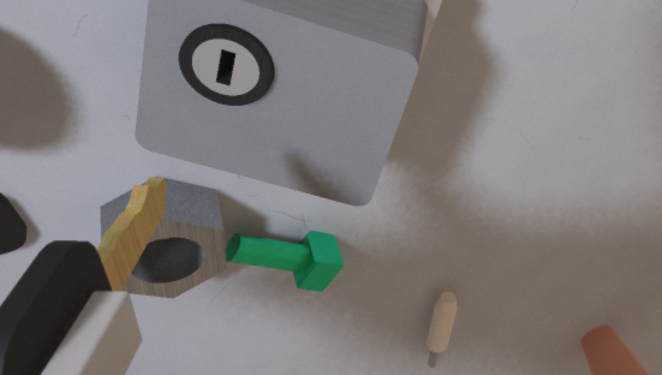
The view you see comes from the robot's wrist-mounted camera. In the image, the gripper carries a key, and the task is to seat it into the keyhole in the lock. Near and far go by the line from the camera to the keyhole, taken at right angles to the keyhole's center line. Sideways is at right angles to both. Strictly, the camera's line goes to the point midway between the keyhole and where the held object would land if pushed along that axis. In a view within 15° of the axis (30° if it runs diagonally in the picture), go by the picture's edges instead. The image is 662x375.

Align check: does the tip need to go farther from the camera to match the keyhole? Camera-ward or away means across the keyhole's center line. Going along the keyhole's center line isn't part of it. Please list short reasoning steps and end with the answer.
Tip at (158, 182), keyhole at (225, 67)
Gap along the axis ≈ 39.2 mm
Pushed straight in, it lands at (227, 62)
Its miss has a component of 5.6 px closer to the camera
Scale that way ≈ 3.75 px/mm
Offset = 5.6 / 3.75 = 1.5 mm
=> Yes
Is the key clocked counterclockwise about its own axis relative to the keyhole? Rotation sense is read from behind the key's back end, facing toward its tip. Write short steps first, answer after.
Across its tip, its midline runs from (150, 182) to (165, 183)
Matched to the keyhole, that would run from (150, 180) to (165, 184)
So it's rolled about 19° counterclockwise
=> Yes
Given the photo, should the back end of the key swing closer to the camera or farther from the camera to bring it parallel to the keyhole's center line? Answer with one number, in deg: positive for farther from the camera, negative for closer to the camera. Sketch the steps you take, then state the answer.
If it were straight, the key would be seen about 47° from end-on
It's seen about 44° from end-on
Its back end leans 47 - 44 = 3° closer to the camera, so its tip points farther from the camera
=> 3
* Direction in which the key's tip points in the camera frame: [0.01, -0.55, 0.84]
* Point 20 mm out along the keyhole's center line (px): (194, 123)
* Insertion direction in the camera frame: [0.02, -0.58, 0.81]
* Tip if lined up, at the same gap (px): (157, 189)
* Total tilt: 3 degrees
